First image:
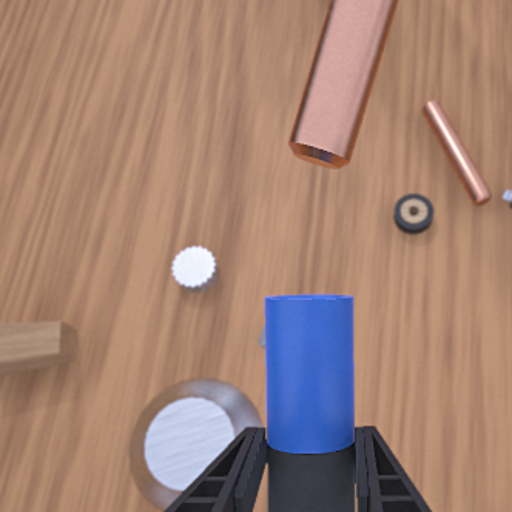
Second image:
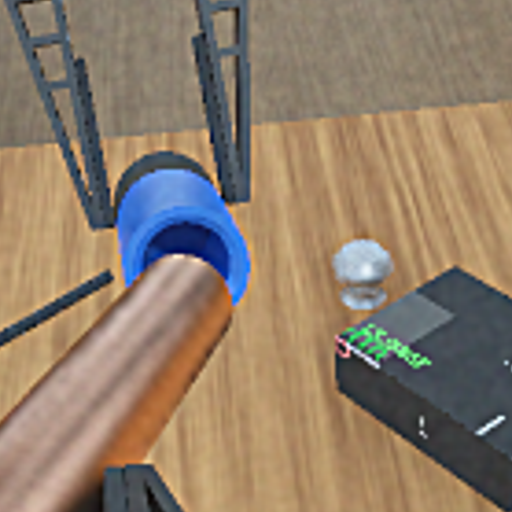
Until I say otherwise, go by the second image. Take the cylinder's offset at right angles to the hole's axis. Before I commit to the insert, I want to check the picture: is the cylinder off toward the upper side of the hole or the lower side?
It's off toward the upper side in the picture.
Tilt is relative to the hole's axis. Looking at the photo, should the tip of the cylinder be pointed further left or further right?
It should be pointed further left.
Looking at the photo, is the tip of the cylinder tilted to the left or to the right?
To the right.
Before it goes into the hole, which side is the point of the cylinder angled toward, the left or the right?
It's angled toward the right.
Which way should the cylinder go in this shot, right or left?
It should go right.
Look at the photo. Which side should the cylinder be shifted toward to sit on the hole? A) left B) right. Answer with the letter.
B
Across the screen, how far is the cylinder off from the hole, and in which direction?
3 mm to the left
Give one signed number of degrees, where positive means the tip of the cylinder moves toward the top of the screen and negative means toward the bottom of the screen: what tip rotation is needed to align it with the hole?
-2
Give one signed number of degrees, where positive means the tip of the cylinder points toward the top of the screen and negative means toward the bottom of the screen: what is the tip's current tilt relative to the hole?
2
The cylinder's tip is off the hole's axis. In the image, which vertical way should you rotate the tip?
Down
